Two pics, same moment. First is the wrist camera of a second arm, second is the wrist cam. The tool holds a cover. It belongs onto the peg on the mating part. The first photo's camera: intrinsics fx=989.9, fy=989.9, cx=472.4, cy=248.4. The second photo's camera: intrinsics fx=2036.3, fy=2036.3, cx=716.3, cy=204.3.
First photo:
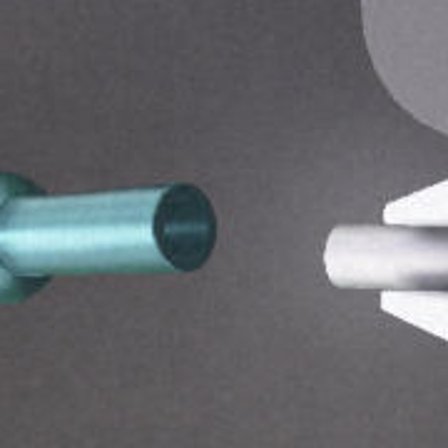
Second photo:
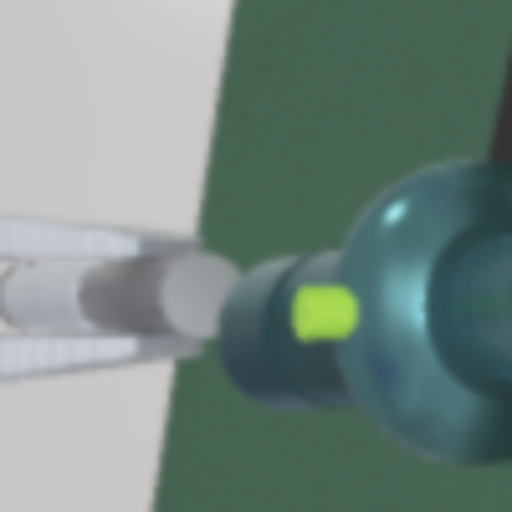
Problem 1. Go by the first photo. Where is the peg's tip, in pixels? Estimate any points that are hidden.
(342, 255)
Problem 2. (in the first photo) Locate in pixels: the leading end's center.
(186, 227)
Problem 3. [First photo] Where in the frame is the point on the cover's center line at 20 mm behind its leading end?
(111, 231)
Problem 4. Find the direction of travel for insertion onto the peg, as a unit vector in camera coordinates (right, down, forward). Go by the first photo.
[0.91, 0.02, -0.40]
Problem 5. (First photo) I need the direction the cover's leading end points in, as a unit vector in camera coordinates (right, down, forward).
[0.89, -0.03, -0.46]
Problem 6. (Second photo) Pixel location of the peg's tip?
(203, 295)
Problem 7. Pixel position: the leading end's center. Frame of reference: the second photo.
(288, 334)
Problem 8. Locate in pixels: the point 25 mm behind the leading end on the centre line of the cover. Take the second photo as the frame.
(369, 324)
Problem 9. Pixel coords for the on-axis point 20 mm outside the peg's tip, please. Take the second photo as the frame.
(242, 295)
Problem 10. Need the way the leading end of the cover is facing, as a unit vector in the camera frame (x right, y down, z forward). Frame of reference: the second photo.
[-0.52, 0.09, 0.85]
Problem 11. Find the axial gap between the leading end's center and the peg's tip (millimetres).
35.5
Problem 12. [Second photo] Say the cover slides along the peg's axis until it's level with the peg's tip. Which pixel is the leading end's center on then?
(215, 329)
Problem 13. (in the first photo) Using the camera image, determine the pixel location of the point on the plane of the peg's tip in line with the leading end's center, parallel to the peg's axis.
(347, 230)
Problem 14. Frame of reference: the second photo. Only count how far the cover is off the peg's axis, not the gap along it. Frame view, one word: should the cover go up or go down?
up
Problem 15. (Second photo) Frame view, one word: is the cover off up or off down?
down
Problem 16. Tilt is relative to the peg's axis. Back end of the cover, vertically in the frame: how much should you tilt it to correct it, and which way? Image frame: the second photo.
3°, down
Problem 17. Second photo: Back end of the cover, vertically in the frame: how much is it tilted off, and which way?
3°, up
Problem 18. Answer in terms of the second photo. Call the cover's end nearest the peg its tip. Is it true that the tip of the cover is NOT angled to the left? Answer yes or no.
no
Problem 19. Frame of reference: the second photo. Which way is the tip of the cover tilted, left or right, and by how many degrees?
Left, 4 degrees
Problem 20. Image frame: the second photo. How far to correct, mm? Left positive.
1.6 mm
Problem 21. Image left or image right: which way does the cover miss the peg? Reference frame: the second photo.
Image right
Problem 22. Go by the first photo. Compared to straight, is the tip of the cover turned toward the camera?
Yes
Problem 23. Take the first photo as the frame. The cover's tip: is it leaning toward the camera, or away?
toward
